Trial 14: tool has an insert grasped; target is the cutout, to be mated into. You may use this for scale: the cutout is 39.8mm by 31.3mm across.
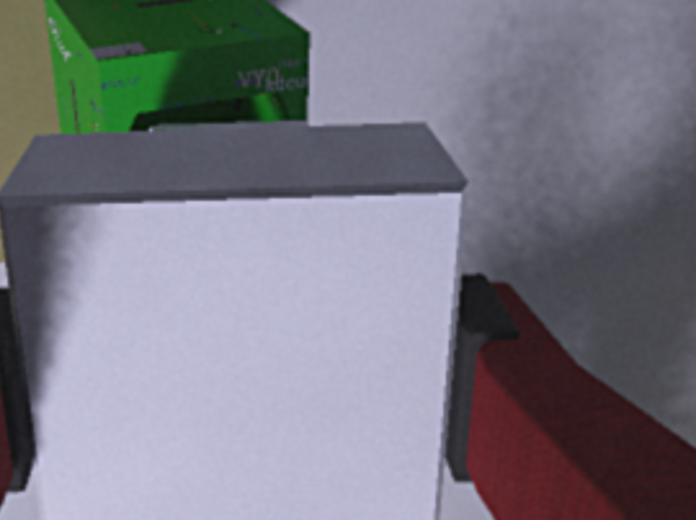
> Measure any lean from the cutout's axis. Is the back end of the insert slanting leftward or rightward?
It slants leftward.

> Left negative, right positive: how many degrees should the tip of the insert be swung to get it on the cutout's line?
-18°

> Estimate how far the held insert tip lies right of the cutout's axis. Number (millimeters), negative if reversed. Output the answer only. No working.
0.0

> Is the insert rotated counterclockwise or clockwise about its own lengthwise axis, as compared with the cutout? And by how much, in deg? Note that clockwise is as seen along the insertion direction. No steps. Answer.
1° clockwise

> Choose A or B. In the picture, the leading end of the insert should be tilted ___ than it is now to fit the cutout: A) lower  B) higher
B

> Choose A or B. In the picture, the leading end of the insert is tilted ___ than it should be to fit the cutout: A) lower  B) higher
A
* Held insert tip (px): (230, 175)
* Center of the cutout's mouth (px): (210, 150)
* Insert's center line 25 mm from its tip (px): (231, 213)
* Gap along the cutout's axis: 13.9 mm
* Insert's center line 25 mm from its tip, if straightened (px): (271, 225)
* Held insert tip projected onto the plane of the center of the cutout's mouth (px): (210, 150)
